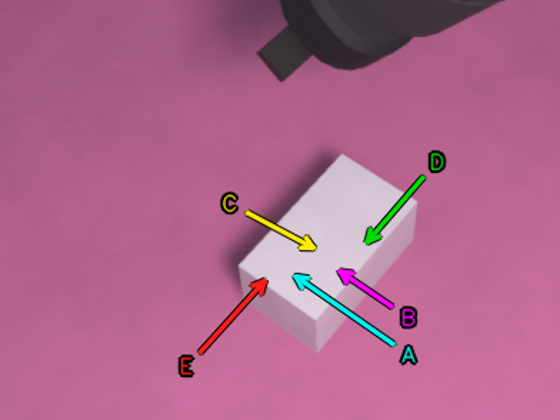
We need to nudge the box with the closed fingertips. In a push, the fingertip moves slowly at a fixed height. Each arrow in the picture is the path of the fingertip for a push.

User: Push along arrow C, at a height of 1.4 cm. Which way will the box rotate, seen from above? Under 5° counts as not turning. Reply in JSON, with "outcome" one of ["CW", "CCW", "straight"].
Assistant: {"outcome": "straight"}
